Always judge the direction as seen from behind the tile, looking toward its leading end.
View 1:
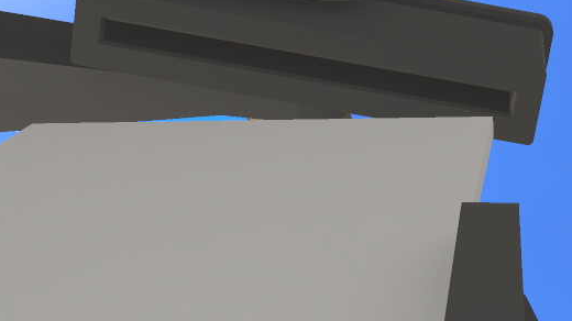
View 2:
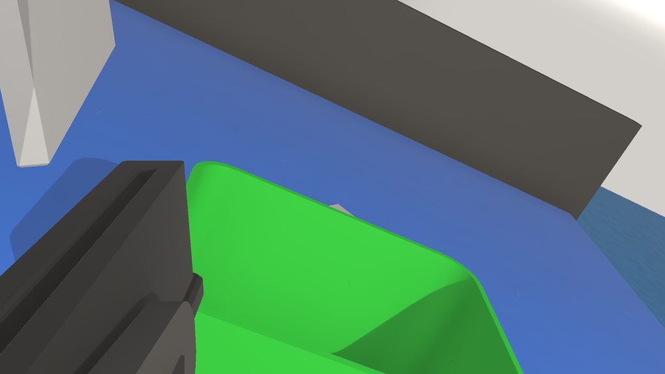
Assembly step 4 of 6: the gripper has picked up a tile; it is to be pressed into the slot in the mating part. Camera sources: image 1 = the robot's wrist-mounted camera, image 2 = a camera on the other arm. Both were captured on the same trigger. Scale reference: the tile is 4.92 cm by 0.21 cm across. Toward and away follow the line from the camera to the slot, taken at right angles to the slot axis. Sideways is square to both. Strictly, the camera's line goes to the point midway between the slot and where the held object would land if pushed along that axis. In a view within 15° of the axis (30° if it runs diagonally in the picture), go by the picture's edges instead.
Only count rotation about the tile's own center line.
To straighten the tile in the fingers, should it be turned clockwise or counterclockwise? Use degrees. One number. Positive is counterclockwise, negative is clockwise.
-3
